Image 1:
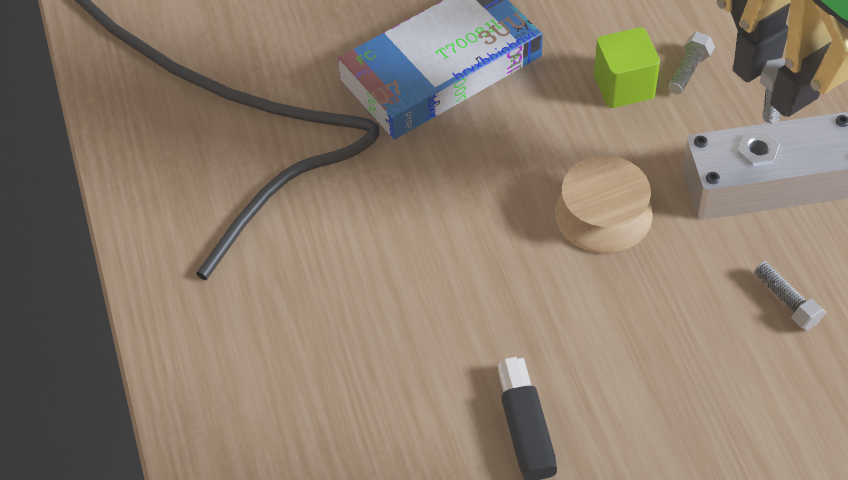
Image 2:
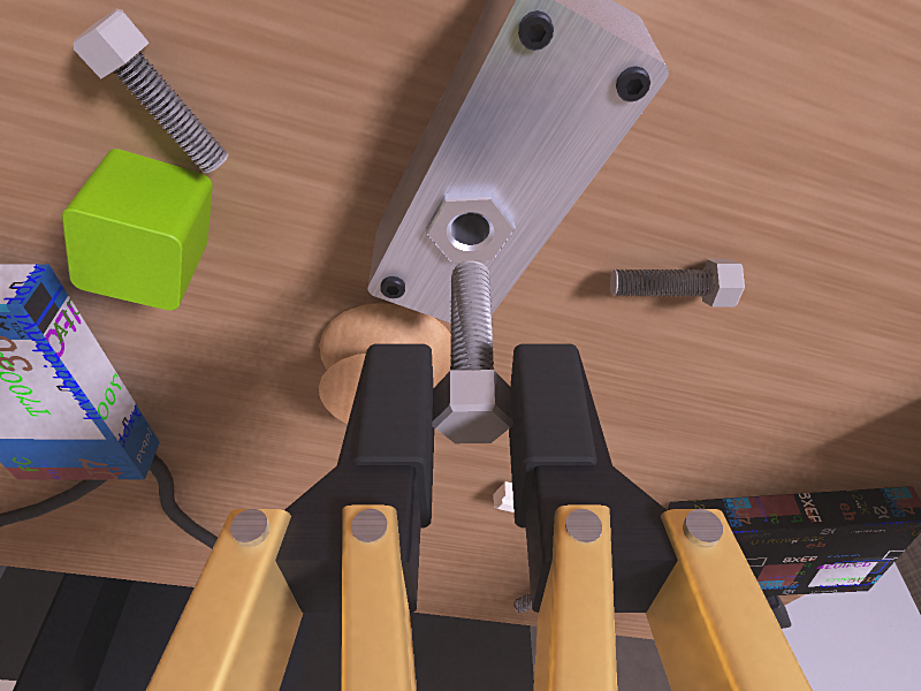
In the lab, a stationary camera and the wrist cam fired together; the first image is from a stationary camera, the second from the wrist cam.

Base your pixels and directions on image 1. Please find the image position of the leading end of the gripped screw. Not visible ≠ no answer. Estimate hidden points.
[771, 117]

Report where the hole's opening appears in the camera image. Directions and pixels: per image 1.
[758, 146]

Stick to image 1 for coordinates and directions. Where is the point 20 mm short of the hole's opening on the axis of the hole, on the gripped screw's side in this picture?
[765, 119]

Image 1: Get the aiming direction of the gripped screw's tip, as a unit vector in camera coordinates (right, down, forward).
[0.13, 0.50, 0.86]

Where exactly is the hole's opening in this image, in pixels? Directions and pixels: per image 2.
[470, 232]

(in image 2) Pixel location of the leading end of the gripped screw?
[470, 273]

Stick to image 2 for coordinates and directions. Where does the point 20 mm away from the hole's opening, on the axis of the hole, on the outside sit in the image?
[471, 291]

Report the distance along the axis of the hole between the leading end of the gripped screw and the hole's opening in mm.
18.6 mm

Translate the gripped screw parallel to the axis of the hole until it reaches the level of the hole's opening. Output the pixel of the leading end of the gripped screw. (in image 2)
[469, 218]

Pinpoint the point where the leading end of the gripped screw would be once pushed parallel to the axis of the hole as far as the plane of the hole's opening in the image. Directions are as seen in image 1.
[764, 142]

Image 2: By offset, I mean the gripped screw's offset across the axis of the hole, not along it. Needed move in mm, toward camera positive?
-3.6 mm

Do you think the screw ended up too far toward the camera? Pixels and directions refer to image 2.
Yes

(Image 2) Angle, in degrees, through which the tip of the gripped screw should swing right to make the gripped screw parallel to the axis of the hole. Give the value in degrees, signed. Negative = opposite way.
0

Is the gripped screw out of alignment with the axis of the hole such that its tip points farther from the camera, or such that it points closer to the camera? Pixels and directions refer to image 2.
Closer

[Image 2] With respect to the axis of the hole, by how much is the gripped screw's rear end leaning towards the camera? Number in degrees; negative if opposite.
-6

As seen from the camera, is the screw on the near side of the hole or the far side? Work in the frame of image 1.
far

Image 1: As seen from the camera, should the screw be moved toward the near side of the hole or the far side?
near

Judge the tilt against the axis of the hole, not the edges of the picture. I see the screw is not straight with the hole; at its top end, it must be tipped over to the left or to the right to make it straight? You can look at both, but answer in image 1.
It must be tipped to the right.

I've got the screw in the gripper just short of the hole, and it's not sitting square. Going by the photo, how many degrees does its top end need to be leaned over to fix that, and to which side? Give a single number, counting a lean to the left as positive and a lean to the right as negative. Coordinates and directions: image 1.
-4°
